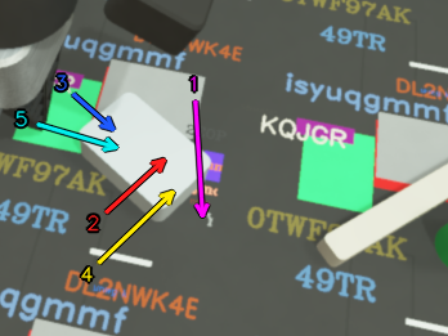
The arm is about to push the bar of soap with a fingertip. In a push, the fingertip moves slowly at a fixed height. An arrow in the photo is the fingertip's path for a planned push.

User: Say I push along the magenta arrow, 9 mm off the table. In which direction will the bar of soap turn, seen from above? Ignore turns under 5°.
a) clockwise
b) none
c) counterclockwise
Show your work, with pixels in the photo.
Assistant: The push goes from [195, 101] to [202, 215].
In the photo, it goes mostly down.
The center of mass is at [143, 156].
The push's line passes right of the center of mass.
Pushing down, right of the center of mass, turns it clockwise.
Answer: a
